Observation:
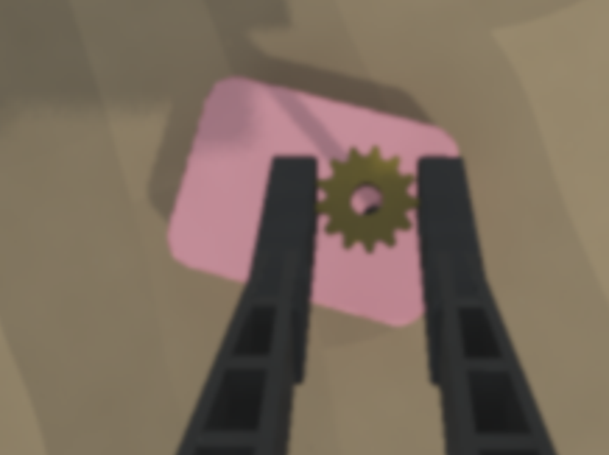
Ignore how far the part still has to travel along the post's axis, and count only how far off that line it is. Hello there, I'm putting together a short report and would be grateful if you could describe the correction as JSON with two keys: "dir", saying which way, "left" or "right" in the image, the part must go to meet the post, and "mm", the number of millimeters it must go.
{"dir": "right", "mm": 1}
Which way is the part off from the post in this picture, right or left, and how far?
Left, 1 mm
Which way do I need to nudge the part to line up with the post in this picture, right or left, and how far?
Right, 1 mm
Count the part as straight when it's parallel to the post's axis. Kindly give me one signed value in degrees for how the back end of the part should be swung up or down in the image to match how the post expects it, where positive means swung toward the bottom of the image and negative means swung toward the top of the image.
+5°
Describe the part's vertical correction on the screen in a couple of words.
Move it down
